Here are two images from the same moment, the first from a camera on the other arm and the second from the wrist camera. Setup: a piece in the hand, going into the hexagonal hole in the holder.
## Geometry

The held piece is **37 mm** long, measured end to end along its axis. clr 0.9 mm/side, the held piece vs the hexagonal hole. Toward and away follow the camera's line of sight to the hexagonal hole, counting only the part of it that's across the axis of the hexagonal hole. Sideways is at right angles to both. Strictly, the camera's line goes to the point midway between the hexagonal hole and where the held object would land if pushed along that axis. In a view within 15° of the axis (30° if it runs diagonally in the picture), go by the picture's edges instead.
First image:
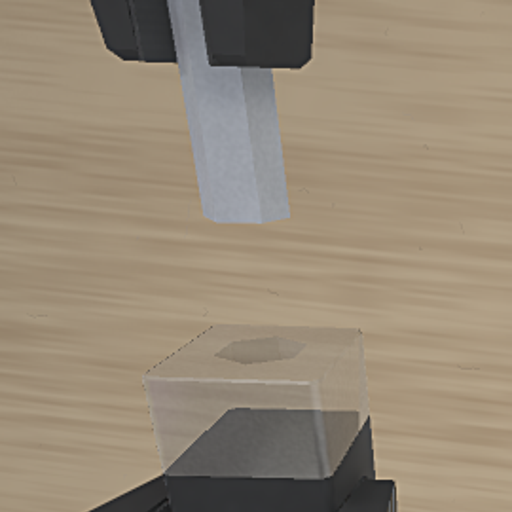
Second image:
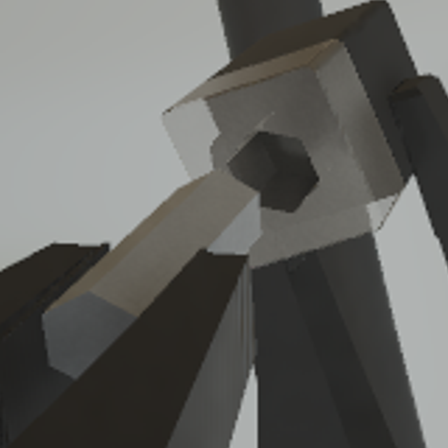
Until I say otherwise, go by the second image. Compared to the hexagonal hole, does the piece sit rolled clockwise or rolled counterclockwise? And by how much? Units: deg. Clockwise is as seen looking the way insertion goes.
22 degrees clockwise

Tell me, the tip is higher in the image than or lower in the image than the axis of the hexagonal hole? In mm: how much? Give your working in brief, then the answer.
Tip at (220, 211), hexagonal hole at (273, 172)
Gap along the axis ≈ 20.3 mm
Pushed straight in, it lands at (268, 160)
Its miss has a component of 11.5 px toward the top of the picture
Scale that way ≈ 6.3 px/mm
Offset = 11.5 / 6.3 = 1.8 mm
Answer: 1.8 mm higher

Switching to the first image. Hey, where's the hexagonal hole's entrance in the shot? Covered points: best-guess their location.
(262, 349)

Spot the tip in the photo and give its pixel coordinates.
(247, 216)

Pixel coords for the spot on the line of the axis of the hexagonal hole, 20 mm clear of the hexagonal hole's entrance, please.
(242, 221)

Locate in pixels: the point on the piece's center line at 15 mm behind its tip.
(231, 108)

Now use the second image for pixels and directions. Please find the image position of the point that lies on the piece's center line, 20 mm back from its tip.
(161, 273)

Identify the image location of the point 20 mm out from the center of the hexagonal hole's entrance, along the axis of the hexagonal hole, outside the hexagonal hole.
(227, 222)

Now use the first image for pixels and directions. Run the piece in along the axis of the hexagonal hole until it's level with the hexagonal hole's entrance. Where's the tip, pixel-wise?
(266, 346)
